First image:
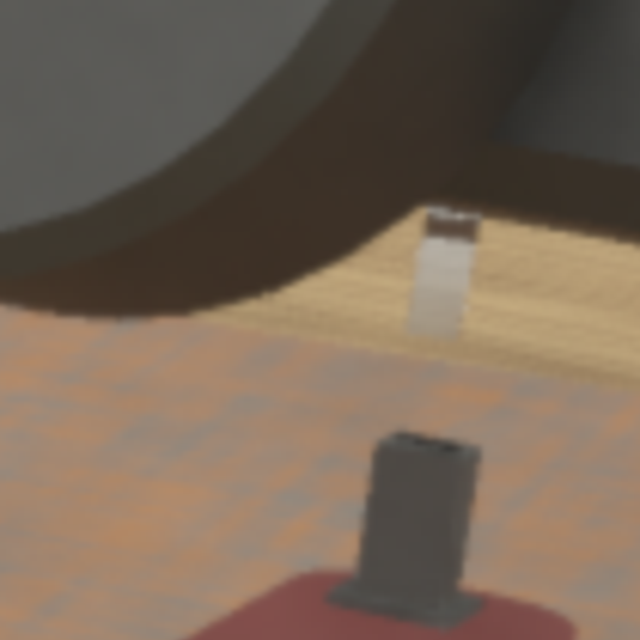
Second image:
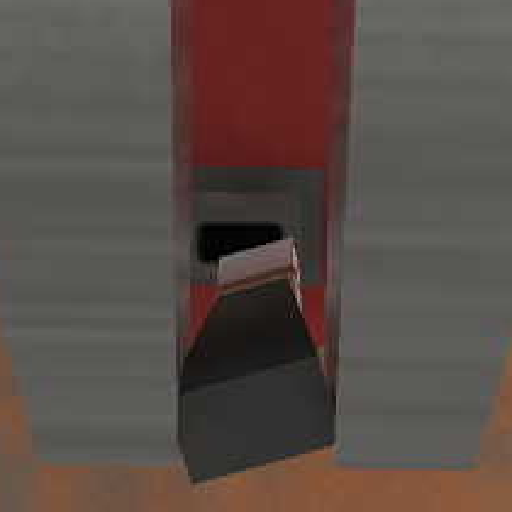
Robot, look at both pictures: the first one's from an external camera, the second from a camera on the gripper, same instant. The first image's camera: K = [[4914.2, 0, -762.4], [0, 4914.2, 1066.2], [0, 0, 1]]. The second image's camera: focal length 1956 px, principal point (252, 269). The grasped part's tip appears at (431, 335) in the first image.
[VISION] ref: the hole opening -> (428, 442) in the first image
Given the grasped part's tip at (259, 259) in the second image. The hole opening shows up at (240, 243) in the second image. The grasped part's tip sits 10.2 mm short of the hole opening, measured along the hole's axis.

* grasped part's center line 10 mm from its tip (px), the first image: (451, 232)
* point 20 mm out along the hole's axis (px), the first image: (459, 238)
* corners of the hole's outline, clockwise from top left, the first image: (395, 438), (405, 433), (462, 445), (452, 450)
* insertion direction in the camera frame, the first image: [-0.05, 0.92, 0.39]
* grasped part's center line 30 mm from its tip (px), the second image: (256, 372)
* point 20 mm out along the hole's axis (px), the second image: (237, 271)
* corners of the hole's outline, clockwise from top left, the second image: (200, 225), (280, 226), (279, 261), (200, 260)
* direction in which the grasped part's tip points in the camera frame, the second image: [0.01, -0.20, 0.98]
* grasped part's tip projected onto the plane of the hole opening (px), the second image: (259, 246)
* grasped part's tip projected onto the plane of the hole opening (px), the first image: (415, 438)
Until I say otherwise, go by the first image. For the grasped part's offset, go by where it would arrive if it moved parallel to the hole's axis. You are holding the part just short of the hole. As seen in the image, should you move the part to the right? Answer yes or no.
Yes
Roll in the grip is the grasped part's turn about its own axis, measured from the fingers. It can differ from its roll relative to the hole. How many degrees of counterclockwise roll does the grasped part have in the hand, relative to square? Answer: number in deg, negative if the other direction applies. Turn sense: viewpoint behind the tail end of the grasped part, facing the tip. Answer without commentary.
17
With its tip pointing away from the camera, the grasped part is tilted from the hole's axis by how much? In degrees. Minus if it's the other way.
-6
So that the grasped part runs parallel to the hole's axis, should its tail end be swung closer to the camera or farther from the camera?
closer
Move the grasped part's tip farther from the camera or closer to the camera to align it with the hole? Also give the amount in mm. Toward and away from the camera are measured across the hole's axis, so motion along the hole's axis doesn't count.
closer, 1 mm
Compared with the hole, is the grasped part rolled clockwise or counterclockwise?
counterclockwise
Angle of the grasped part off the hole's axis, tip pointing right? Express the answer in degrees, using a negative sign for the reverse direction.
-2
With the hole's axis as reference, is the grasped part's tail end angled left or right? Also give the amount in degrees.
right, 2°
